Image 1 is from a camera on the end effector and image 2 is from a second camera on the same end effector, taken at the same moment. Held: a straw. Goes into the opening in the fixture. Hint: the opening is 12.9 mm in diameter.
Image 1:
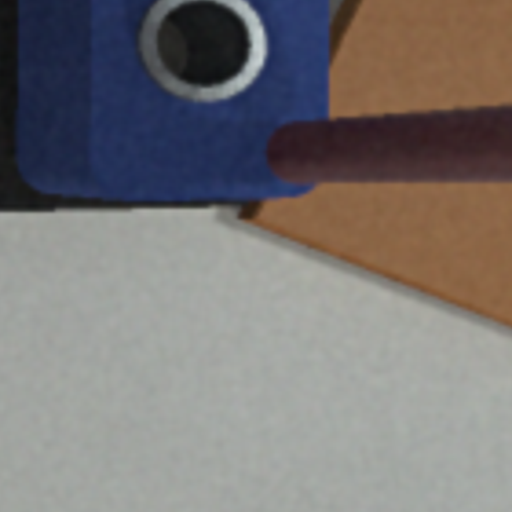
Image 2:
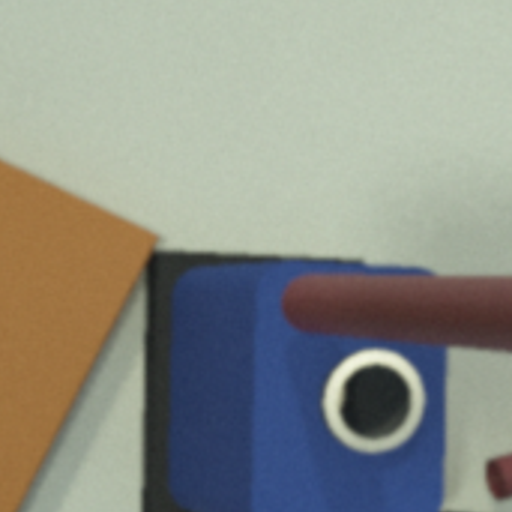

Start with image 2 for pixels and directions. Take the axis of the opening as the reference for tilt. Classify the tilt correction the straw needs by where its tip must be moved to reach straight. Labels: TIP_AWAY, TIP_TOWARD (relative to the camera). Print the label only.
TIP_TOWARD
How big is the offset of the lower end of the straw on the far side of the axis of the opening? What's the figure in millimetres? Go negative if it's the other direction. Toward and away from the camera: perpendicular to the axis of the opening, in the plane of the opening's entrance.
-12.9
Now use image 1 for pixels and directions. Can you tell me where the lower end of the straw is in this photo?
[298, 152]
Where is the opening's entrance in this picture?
[204, 43]
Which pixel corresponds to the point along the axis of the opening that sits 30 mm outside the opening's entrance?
[279, 31]
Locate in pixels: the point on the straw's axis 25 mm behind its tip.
[373, 149]
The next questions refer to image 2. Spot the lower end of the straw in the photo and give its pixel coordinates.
[311, 303]
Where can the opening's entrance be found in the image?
[375, 401]
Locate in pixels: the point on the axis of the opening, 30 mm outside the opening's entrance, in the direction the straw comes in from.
[456, 410]
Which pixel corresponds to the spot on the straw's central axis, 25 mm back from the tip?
[368, 306]
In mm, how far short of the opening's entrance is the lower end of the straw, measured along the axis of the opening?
3.2 mm
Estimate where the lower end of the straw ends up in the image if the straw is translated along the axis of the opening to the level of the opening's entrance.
[303, 303]
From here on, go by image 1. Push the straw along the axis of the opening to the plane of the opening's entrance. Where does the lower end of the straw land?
[290, 152]
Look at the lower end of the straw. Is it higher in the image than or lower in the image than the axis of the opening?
lower
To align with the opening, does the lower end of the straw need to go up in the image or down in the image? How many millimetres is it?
up, 17.0 mm
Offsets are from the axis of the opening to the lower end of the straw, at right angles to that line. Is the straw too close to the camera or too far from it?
Too far
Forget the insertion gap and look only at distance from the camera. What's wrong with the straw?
Too far from the camera.
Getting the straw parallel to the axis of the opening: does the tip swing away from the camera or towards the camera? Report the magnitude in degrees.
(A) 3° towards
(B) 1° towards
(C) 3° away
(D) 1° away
C
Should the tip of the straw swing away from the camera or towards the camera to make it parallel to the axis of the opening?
away
